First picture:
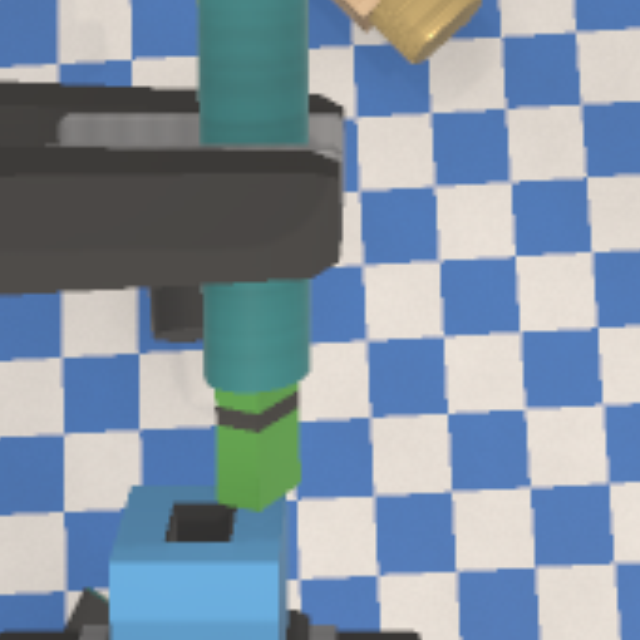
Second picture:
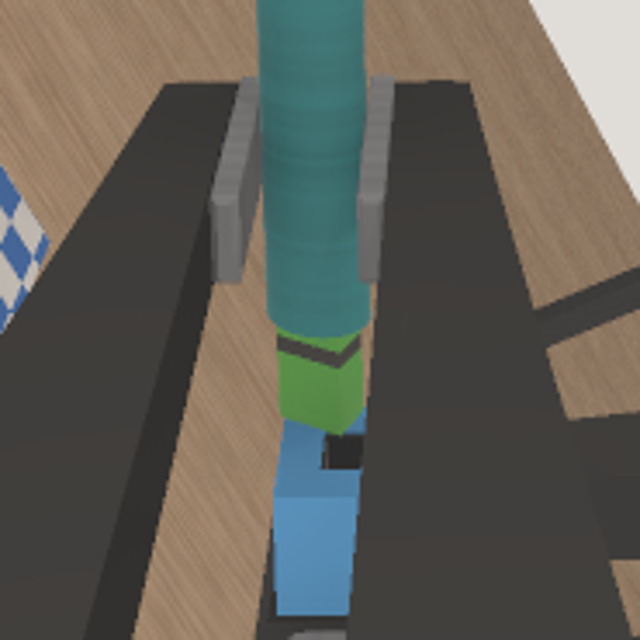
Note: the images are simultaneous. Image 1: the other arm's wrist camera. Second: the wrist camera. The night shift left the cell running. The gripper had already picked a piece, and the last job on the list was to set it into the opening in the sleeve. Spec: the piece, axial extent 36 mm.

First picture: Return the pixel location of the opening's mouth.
(201, 522)
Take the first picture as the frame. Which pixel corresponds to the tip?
(259, 494)
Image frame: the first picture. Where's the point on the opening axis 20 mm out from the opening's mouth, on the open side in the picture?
(195, 221)
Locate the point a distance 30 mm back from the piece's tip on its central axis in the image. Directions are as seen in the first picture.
(253, 45)
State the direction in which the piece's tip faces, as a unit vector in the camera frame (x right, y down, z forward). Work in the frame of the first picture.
[0.00, 0.97, 0.23]
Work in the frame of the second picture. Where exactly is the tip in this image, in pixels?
(321, 415)
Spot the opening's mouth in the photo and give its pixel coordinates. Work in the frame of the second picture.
(366, 450)
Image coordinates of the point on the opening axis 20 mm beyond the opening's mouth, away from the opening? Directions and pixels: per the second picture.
(361, 195)
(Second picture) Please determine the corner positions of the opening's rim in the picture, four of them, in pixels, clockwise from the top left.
(328, 434), (408, 434), (406, 466), (324, 466)
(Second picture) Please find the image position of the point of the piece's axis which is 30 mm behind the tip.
(310, 34)
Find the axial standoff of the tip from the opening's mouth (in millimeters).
0 mm
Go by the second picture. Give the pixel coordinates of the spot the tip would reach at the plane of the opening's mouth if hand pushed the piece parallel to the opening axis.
(321, 421)
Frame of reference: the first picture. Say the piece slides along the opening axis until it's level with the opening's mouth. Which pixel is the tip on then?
(259, 501)
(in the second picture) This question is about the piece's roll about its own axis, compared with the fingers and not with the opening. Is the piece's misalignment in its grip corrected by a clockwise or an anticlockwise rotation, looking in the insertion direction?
Anticlockwise
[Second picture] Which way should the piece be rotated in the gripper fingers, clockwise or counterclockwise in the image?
Counterclockwise
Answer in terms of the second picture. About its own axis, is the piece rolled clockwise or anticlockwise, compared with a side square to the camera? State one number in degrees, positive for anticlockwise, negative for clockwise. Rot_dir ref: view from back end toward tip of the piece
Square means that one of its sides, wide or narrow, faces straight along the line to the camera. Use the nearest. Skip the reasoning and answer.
-33.0
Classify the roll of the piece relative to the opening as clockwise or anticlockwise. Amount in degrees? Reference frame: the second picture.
clockwise, 27.9 degrees
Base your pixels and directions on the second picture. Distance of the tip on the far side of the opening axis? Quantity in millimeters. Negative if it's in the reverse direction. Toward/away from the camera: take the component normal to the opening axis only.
4
